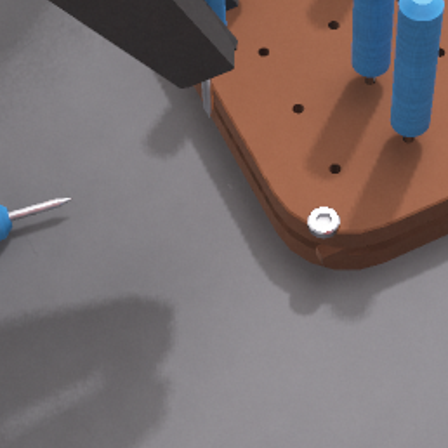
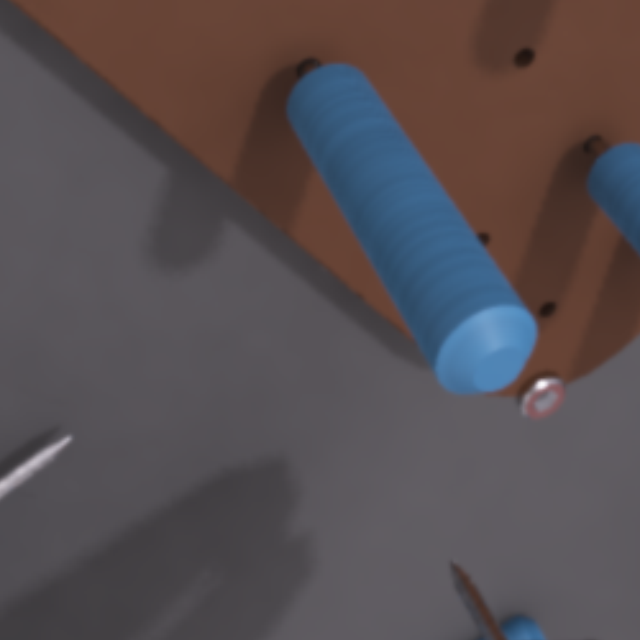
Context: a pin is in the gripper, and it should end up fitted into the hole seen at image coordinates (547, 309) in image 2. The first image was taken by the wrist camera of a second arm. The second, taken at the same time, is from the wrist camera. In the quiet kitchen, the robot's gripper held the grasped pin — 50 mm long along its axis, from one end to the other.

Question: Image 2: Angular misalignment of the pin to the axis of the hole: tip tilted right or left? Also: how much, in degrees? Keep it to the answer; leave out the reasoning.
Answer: Left, 3°
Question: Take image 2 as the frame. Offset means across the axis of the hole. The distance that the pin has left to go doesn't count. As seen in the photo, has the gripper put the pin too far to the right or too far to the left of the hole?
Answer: It has put it too far to the left.
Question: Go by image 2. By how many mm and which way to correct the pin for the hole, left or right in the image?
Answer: 22.6 mm right
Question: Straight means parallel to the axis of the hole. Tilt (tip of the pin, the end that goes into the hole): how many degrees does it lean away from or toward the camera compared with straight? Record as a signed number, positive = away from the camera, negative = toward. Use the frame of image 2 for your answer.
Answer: 5°
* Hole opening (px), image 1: x=335, y=168
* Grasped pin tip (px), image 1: x=209, y=117
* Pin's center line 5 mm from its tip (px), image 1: x=207, y=97
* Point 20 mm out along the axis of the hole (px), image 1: x=335, y=106
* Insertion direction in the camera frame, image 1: [-0.03, 0.53, 0.85]
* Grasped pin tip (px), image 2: x=451, y=561
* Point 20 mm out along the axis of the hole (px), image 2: x=633, y=430
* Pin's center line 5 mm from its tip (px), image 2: x=472, y=598
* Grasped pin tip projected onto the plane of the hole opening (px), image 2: x=373, y=409
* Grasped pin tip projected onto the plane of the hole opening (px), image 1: x=219, y=184
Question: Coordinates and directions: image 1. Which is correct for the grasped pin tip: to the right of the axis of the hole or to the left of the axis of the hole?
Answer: Left
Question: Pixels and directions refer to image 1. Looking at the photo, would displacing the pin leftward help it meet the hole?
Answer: No
